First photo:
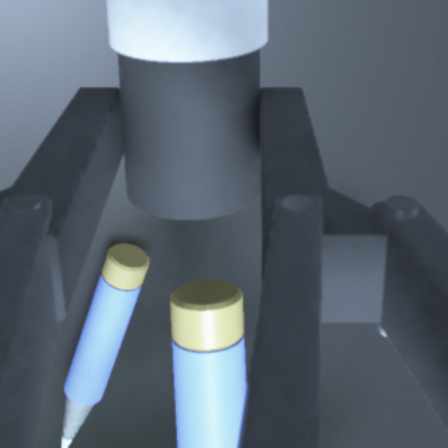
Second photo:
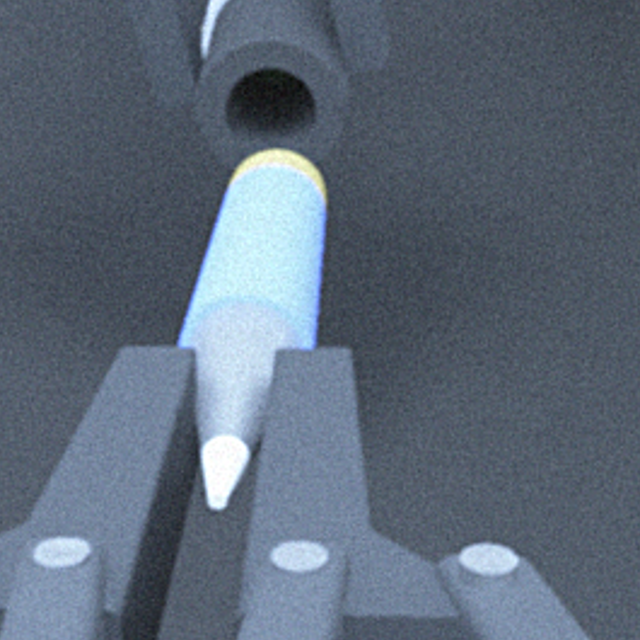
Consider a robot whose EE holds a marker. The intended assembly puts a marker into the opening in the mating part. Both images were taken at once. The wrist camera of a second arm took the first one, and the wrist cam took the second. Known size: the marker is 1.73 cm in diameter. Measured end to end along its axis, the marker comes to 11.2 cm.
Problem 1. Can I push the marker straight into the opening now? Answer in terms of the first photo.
Not yet. Swing the marker's rear end 11 degrees away from the camera, pivoting on its leading end. Move the marker 2.1 mm left and 3.7 mm towards the camera. Then slide it straight in.

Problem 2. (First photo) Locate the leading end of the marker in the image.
x=206, y=291

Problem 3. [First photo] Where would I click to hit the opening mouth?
x=193, y=188

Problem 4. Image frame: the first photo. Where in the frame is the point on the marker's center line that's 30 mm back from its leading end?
x=211, y=409

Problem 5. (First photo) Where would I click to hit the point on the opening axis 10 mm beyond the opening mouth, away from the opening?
x=195, y=228

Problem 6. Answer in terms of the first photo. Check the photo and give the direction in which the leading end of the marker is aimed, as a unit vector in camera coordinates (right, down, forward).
[-0.04, -0.99, -0.13]

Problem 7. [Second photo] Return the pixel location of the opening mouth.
x=270, y=111

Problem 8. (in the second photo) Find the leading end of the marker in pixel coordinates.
x=277, y=197

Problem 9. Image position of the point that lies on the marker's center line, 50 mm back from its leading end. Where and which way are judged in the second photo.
x=258, y=292

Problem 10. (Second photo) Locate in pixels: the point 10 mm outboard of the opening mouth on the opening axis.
x=268, y=133

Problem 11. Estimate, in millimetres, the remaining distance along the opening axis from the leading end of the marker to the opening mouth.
29.2 mm

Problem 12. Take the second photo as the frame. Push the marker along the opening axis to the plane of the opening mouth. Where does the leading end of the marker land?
x=283, y=127

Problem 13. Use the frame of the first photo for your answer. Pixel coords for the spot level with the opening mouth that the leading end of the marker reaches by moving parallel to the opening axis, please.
x=202, y=180

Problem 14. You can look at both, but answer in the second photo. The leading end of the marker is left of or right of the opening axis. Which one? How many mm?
right, 2.9 mm
